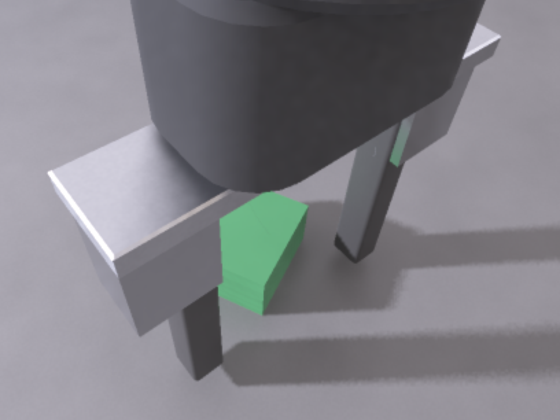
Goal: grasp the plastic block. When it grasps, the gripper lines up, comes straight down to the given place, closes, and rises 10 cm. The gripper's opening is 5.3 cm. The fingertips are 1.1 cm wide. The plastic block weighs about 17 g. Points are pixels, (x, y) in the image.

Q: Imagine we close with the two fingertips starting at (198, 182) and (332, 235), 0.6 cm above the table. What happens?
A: It's held firmly, and lifts cleanly.
